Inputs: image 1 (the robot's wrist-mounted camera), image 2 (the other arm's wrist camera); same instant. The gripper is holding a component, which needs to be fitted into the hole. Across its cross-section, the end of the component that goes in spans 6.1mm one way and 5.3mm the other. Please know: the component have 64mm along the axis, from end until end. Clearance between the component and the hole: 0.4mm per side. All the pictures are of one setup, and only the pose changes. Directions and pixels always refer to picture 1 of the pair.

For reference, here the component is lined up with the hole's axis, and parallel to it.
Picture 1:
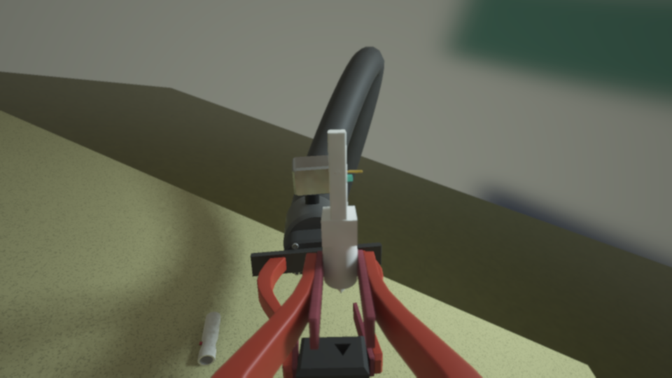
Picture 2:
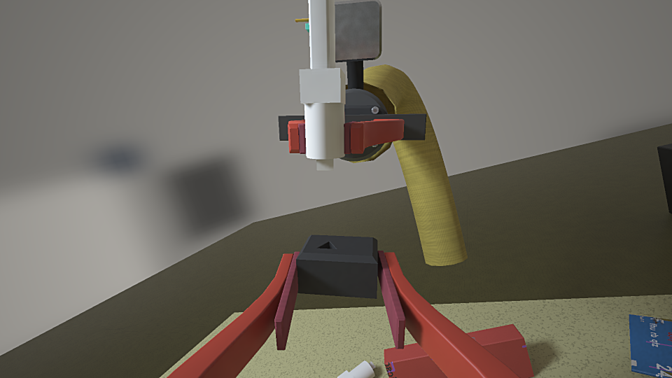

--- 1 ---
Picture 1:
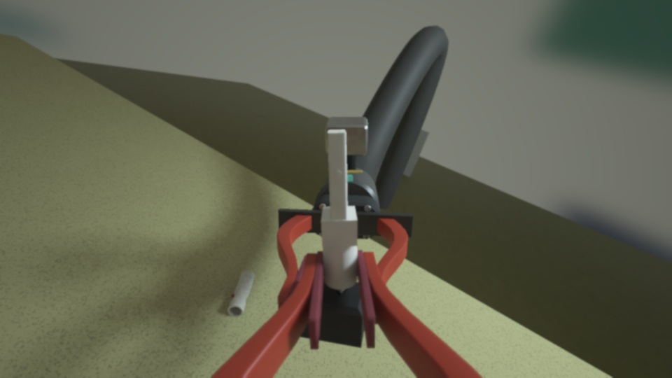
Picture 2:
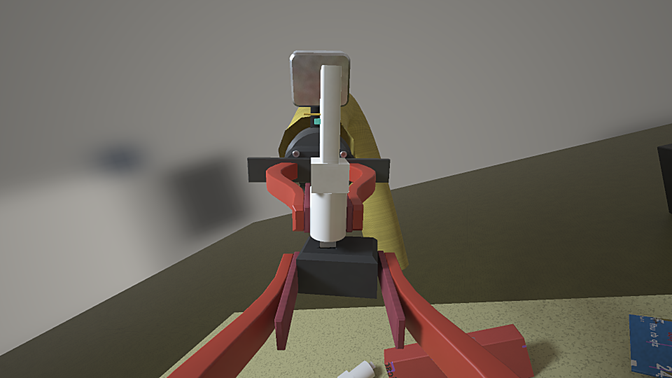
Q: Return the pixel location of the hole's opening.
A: [341, 289]
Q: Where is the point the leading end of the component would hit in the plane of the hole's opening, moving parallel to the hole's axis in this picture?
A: [340, 289]

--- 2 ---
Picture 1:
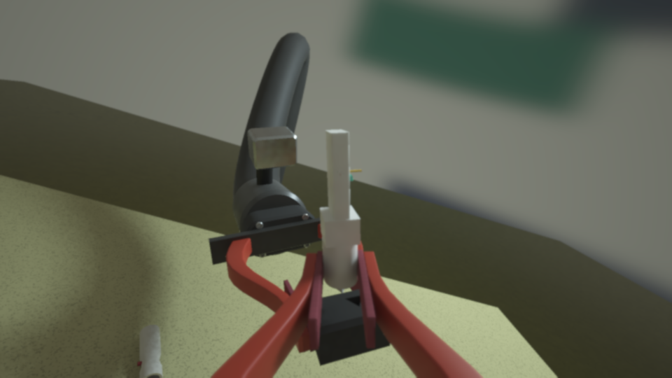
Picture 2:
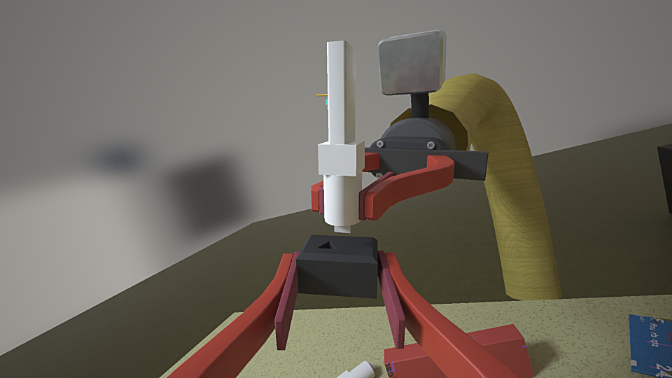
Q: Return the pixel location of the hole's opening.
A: [355, 299]
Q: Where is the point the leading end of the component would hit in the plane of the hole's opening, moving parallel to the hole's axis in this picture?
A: [341, 302]

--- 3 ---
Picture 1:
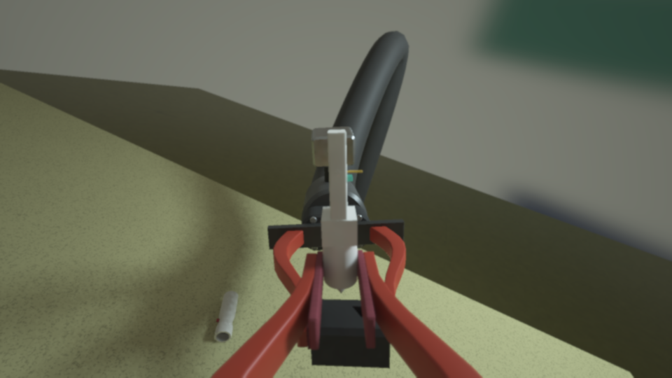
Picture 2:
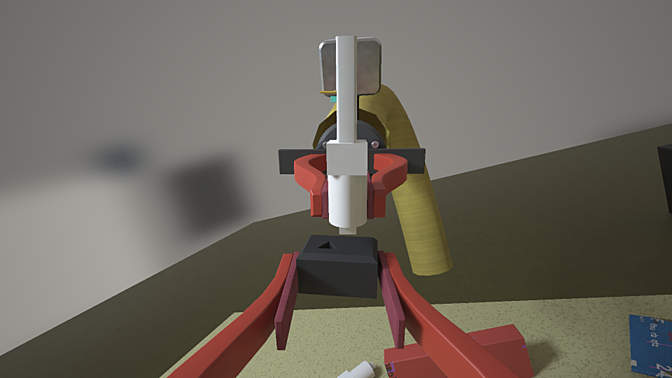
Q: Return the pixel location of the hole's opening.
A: [361, 309]
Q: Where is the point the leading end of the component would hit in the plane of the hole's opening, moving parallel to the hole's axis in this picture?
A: [341, 303]

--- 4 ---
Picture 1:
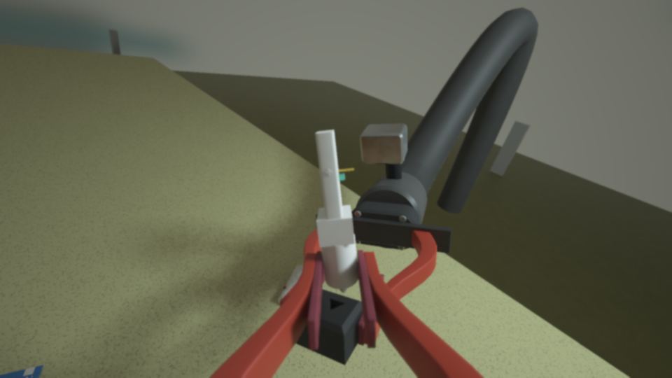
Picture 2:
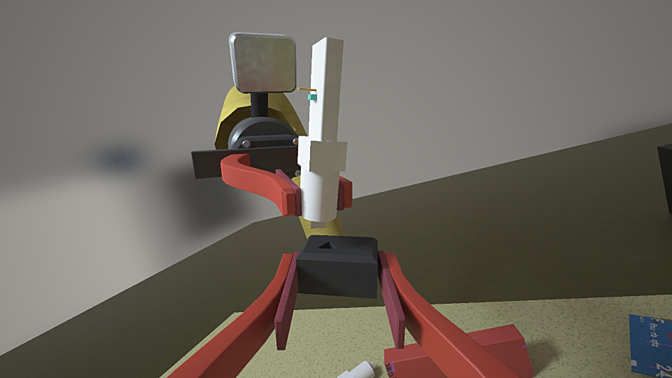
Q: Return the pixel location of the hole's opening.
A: [334, 303]
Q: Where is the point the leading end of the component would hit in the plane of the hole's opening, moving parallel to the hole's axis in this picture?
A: [343, 305]
